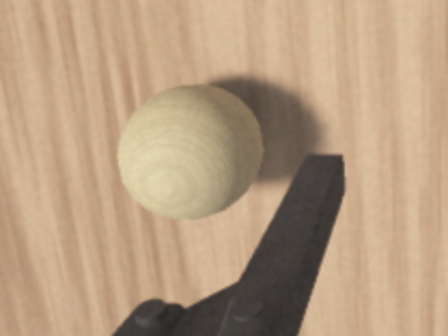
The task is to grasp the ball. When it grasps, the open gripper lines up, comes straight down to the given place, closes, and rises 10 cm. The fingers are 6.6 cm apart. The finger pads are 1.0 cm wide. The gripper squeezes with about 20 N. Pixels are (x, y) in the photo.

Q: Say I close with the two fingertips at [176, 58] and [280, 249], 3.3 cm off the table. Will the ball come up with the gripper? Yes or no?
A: No
